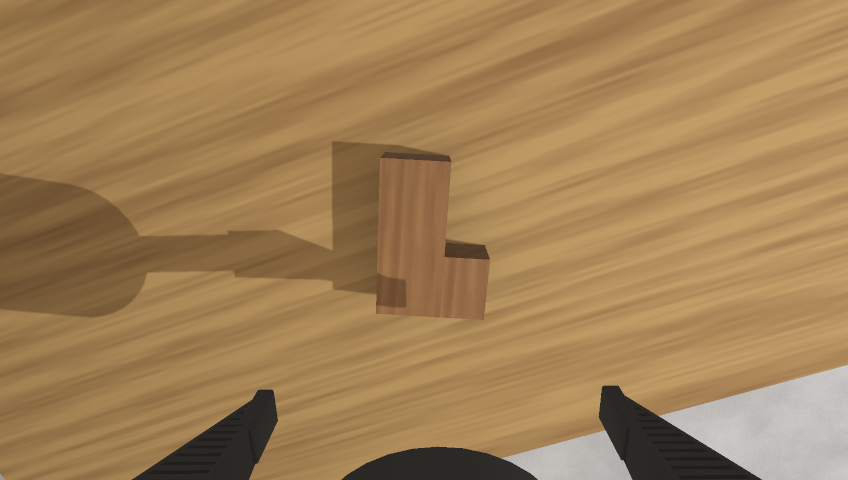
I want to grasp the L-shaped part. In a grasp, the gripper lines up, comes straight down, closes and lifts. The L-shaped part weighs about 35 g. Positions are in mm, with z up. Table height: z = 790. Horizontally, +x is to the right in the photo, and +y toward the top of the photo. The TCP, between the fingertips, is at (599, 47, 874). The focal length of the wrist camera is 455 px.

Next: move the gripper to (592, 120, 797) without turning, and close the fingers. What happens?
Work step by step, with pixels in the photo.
Open fingertips: (299, 156) and (540, 151)
Their height above the table: 7 mm
Way in: clear.
The fingers overlap it by 14 mm from their tips.
Width at the pads: 30 mm
Once gripped, the pads press on it head-on.
Weight: about 35 g
Center of mass: (423, 245), 41 mm horizontally from the middle of where it's gripped
The pads can hold that.
Answer: It's held firmly, and lifts cleanly.
